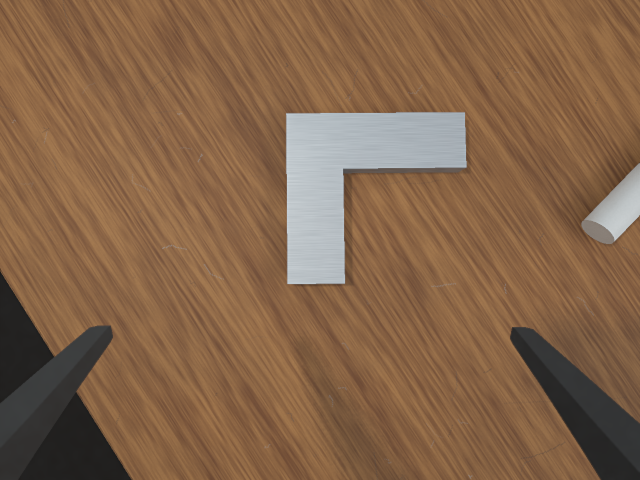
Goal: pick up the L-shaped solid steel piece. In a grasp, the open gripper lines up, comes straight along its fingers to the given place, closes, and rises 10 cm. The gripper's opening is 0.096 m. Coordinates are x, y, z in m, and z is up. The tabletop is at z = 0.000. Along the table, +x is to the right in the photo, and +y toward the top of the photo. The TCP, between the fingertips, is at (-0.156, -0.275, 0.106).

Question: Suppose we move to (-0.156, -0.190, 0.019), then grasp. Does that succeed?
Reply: No

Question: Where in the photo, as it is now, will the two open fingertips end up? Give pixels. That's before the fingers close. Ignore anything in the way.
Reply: (207, 111) and (418, 113)

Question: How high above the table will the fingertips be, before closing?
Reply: 0.019 m
